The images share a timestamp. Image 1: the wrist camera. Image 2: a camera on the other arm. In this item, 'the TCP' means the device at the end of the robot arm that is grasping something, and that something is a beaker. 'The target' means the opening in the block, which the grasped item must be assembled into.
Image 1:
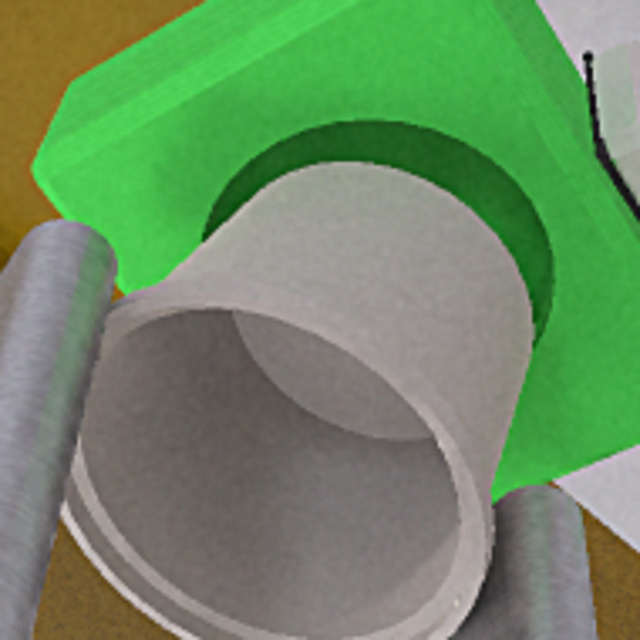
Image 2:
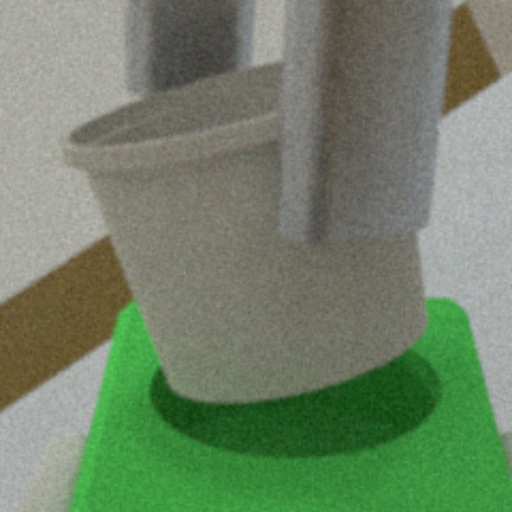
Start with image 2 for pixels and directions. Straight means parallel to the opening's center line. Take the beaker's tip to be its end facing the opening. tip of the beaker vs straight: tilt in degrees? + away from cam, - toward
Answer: -7°
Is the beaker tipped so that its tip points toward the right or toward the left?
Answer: Its tip points toward the right.
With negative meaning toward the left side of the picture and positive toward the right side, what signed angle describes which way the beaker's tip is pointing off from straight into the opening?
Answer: +13°
